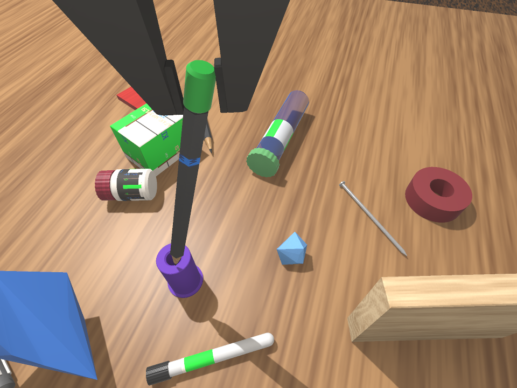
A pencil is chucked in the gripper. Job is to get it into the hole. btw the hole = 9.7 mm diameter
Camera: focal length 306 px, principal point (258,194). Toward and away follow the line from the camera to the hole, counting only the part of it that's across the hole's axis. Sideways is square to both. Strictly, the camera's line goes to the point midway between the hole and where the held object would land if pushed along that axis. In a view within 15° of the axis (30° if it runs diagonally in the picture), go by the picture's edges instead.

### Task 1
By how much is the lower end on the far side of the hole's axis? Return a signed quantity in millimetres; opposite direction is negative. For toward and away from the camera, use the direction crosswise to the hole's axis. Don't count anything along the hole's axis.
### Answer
-6
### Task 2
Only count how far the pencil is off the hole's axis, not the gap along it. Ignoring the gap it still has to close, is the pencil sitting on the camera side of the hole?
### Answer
Yes
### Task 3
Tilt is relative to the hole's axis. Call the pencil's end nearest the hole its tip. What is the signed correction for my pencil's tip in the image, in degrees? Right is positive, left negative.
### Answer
13.4°
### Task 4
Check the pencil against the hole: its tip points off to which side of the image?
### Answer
Left
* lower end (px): (175,264)
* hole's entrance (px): (173,257)
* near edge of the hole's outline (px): (176,263)
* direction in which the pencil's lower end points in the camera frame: [-0.26, 0.58, 0.77]
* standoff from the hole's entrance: 2 mm
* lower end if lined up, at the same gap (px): (172,256)
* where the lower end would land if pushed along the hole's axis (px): (176,266)
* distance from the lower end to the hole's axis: 6 mm
